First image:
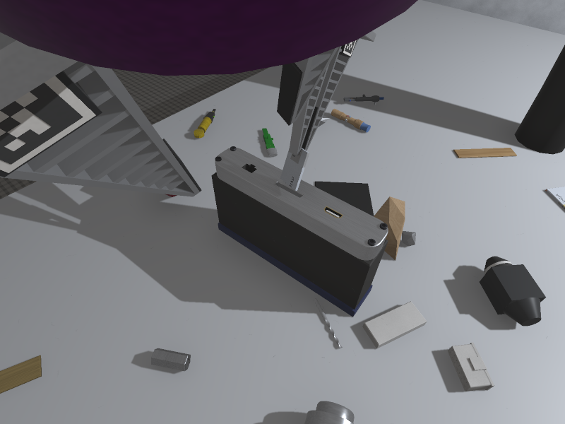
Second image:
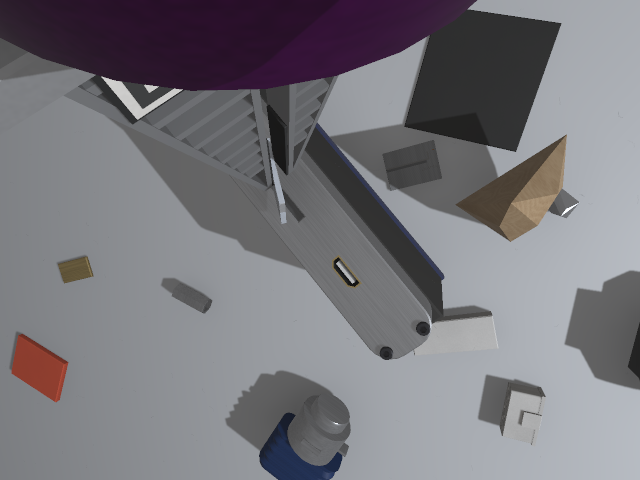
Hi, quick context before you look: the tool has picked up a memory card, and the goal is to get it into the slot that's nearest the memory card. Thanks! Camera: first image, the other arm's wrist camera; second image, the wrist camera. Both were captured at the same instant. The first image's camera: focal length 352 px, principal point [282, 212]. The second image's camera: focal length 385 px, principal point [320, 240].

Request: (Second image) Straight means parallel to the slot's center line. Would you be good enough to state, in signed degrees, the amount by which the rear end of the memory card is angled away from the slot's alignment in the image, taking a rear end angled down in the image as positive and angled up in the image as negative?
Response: -16°
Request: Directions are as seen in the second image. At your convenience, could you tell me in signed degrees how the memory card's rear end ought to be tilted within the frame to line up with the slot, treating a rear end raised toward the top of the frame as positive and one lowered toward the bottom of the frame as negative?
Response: -16°
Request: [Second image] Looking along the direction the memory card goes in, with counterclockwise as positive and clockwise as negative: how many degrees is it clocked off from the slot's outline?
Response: -25°
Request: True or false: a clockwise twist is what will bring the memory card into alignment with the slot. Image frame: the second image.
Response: False
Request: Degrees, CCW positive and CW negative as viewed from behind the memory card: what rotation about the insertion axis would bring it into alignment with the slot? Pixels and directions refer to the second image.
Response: 25°
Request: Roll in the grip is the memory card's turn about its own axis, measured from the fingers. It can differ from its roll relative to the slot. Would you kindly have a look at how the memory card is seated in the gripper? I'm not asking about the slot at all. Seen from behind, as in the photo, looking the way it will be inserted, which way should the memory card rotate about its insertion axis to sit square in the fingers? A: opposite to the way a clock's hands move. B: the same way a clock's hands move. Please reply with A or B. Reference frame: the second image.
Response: A
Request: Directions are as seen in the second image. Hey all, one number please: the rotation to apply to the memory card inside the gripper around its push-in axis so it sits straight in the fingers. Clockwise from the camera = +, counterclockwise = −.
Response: -25°
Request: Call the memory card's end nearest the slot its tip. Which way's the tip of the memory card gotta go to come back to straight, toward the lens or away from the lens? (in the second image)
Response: Toward
